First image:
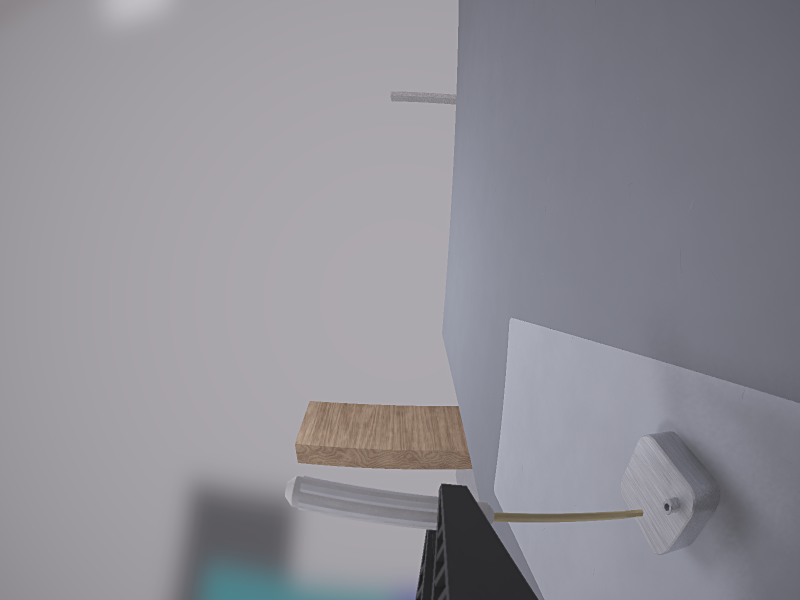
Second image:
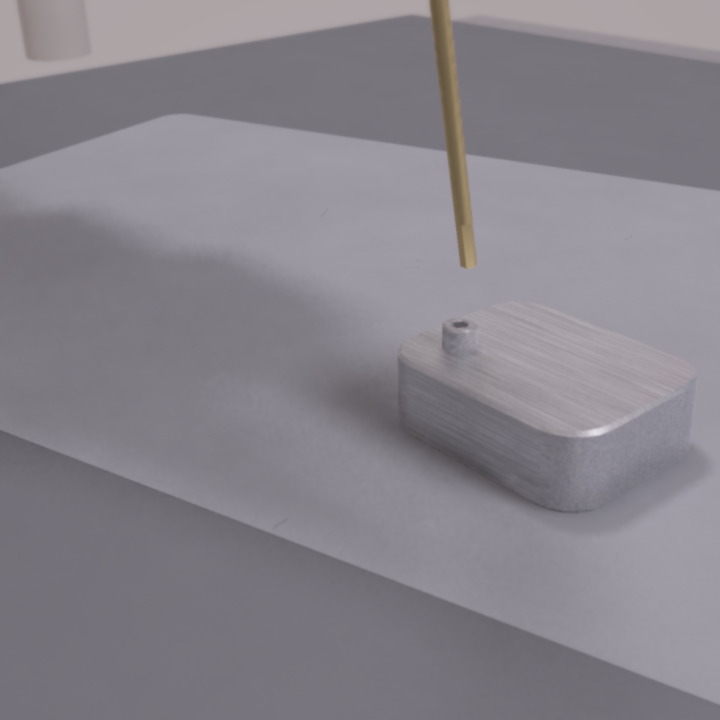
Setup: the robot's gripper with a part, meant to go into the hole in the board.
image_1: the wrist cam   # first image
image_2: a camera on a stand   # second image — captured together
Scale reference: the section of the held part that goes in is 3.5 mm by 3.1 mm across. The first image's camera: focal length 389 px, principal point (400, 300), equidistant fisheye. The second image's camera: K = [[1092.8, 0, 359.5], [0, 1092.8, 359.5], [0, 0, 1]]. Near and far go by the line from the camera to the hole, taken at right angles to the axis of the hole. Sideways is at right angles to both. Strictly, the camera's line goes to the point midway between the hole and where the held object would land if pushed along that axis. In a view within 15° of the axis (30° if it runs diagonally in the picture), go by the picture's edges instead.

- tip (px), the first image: (641, 513)
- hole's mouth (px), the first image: (666, 507)
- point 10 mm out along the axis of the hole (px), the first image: (649, 511)
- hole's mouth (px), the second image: (459, 323)
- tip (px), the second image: (468, 265)
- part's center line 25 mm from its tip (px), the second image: (455, 151)
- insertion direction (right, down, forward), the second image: [0.03, 0.90, 0.44]
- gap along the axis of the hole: 13.1 mm
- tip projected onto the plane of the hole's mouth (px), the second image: (467, 323)
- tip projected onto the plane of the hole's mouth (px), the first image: (664, 507)

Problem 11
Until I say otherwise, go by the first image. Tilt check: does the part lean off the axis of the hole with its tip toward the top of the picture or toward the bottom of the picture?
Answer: down

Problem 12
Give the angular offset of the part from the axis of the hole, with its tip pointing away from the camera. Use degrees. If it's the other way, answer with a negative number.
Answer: 7

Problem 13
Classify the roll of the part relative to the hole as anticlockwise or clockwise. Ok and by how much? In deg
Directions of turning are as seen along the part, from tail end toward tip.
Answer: Can't tell exactly from this view: probably between 8 degrees clockwise and 23 degrees anticlockwise. I'd look again from closer, or from another side.

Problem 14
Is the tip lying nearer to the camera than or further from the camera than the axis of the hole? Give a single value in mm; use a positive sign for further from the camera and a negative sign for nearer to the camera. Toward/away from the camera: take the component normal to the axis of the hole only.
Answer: 1.7

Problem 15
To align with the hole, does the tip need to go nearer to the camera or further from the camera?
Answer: nearer

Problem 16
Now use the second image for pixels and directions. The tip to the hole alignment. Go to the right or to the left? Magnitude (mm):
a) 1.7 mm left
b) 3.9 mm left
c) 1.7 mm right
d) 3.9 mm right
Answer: a
